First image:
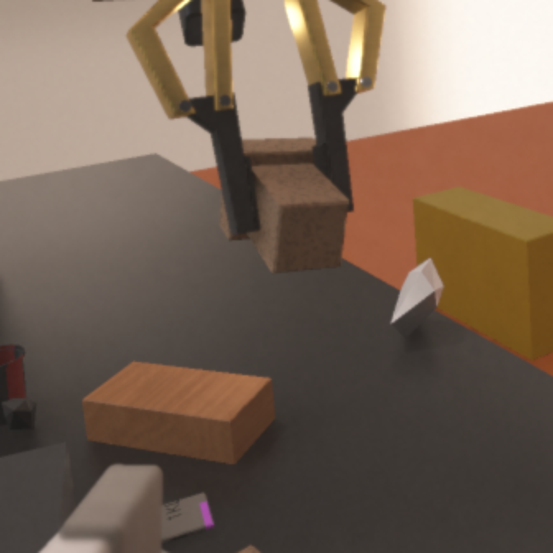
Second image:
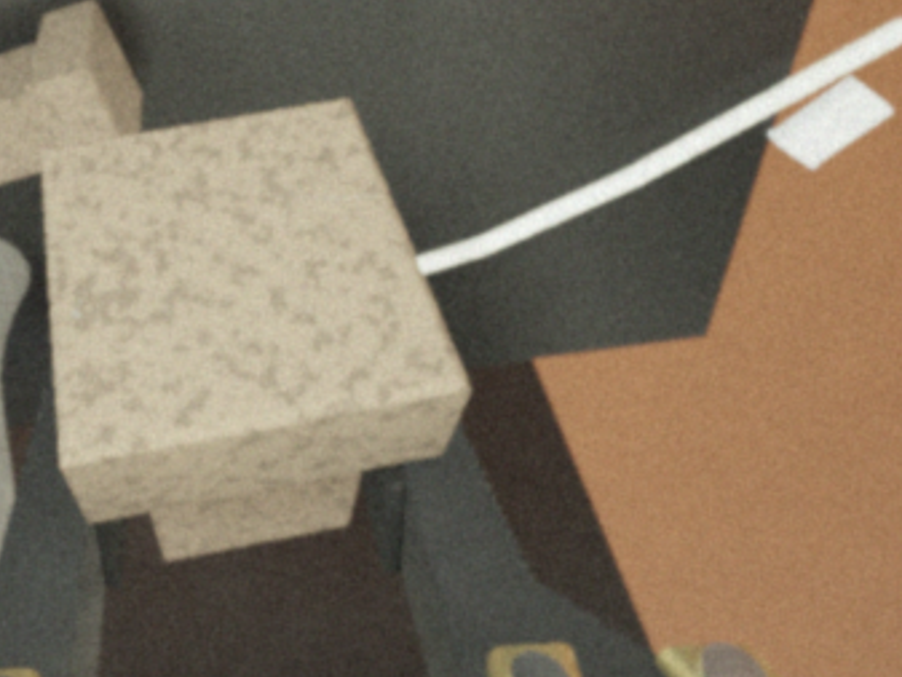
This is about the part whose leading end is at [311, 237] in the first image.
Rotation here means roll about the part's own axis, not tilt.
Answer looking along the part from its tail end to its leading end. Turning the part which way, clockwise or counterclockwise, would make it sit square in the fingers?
clockwise
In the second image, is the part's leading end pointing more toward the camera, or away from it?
away
